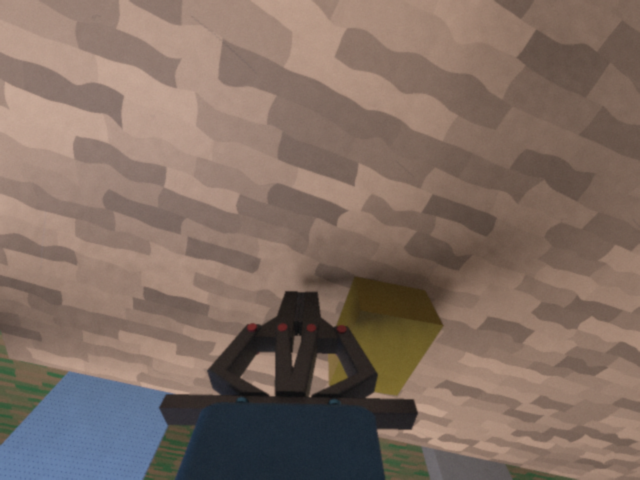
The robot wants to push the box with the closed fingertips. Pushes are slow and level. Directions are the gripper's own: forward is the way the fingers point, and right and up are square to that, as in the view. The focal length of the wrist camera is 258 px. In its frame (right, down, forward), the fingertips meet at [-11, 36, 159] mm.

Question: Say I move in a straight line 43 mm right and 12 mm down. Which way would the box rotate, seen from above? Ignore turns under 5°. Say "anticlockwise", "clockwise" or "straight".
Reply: clockwise

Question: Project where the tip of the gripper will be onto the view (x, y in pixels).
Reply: [368, 314]

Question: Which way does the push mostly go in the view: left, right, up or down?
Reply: right

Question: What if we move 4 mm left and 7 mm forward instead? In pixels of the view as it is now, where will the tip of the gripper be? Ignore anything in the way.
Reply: [295, 291]

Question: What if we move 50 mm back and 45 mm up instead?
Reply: [290, 298]

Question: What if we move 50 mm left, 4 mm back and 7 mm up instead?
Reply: [215, 292]
